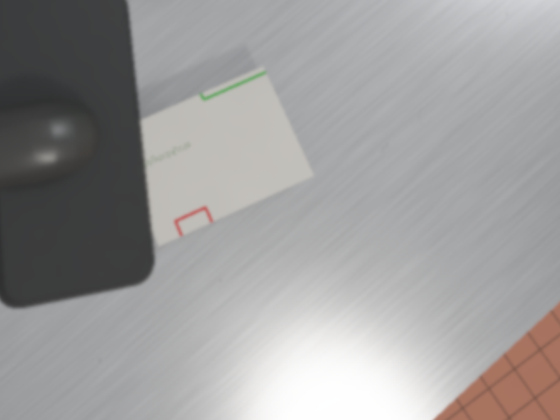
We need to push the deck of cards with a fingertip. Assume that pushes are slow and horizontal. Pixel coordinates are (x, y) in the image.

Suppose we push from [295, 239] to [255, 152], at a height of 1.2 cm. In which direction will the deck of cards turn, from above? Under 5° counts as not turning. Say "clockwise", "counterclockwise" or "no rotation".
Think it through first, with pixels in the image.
In the image, it goes mostly up.
The center of mass is at [210, 154].
The push's line passes right of the center of mass.
Pushing up, right of the center of mass, turns it counterclockwise.
Answer: counterclockwise
